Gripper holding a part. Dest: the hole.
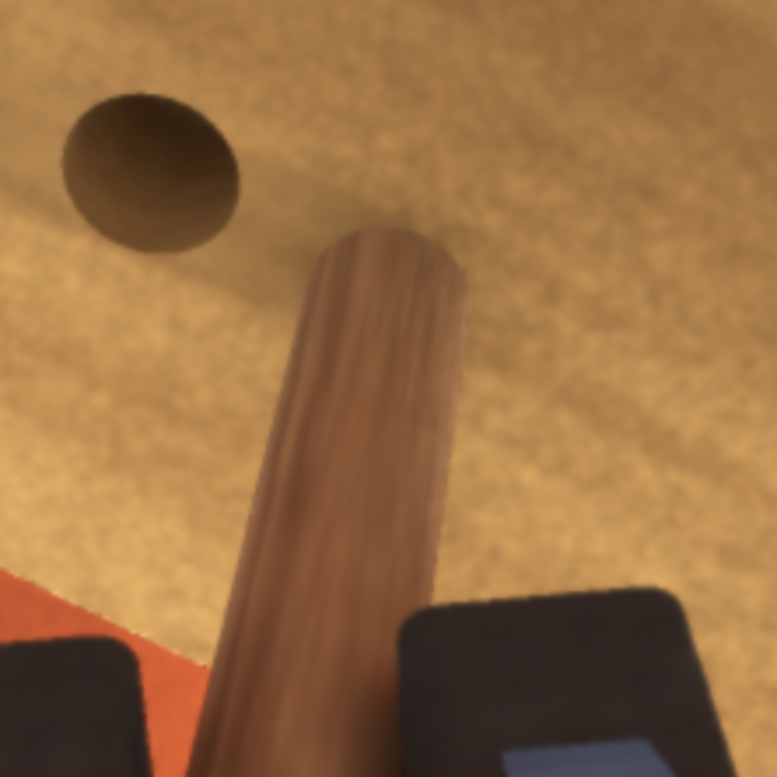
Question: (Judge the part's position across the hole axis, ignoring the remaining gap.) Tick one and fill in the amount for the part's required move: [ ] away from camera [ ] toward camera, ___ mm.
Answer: Toward camera, 1 mm
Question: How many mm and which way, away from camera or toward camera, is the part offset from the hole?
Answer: 1 mm away from the camera.
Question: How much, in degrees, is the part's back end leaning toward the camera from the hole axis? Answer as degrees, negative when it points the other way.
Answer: +1
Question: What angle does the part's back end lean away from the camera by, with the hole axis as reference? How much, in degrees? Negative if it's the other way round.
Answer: -1
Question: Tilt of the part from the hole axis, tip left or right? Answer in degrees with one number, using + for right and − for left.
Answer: -2
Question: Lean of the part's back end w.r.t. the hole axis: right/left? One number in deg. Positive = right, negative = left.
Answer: +2
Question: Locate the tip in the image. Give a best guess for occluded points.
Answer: (388, 299)
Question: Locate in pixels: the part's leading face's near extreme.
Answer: (414, 232)
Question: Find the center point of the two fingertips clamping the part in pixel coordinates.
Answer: (276, 750)
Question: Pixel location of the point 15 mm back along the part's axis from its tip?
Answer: (349, 505)
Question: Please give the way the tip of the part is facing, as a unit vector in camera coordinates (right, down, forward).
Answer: [0.10, -0.54, 0.83]
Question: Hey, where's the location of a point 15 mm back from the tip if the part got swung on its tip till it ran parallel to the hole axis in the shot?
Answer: (334, 506)
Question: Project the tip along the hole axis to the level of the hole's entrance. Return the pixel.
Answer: (392, 284)
